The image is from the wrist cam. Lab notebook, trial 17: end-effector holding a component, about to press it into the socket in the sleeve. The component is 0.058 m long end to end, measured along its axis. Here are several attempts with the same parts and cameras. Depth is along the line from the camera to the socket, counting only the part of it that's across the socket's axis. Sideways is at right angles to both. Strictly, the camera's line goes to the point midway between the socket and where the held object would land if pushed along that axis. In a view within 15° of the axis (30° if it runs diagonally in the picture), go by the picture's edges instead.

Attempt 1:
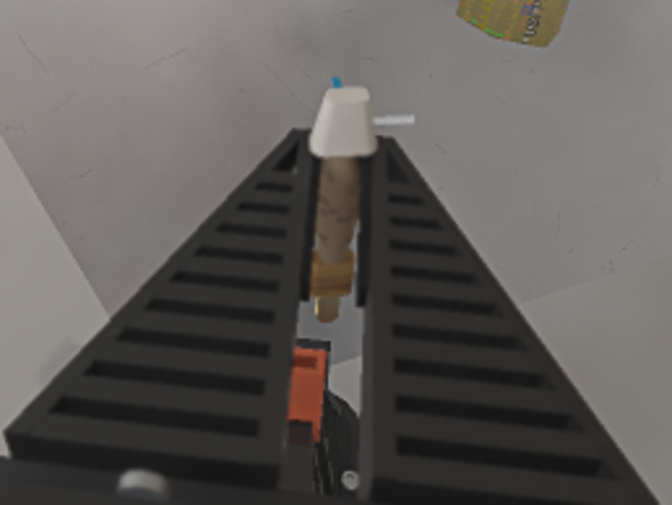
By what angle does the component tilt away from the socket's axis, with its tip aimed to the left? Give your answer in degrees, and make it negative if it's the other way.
0

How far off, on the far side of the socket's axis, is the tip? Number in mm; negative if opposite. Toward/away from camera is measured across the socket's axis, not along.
3.3
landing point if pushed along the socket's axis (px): (323, 348)

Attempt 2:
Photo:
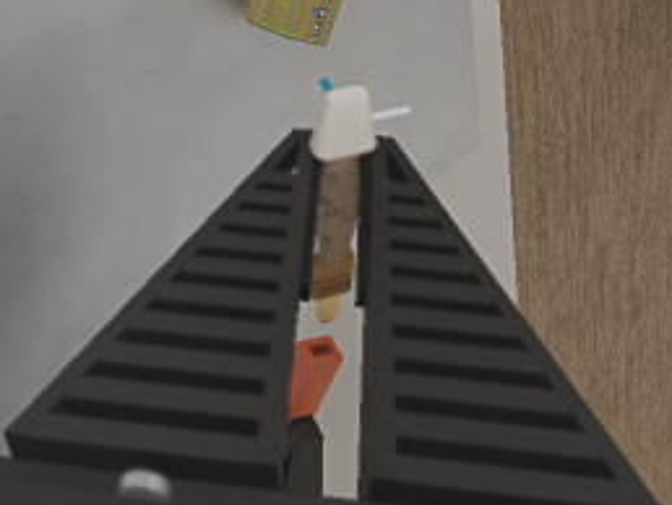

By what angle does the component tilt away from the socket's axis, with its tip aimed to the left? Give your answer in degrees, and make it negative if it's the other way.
-12

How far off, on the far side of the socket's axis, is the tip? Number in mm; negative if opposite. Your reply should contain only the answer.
1.3
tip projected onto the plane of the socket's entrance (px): (316, 340)

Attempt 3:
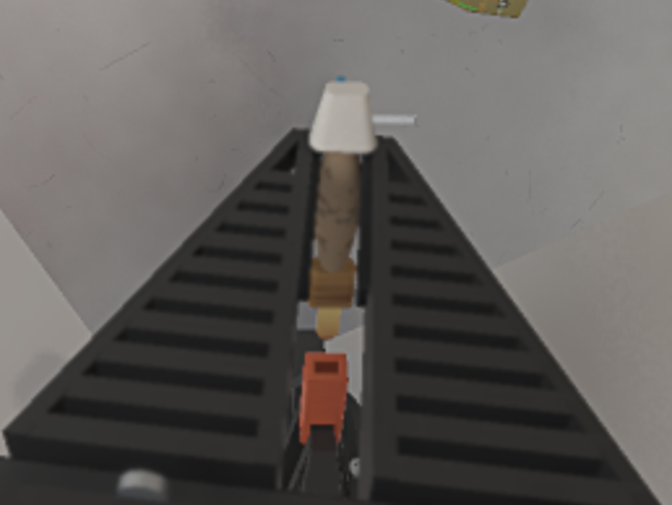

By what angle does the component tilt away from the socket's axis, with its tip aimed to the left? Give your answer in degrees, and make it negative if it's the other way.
-1

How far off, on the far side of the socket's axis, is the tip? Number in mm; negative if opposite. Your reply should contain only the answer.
2.8
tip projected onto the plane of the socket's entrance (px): (325, 352)
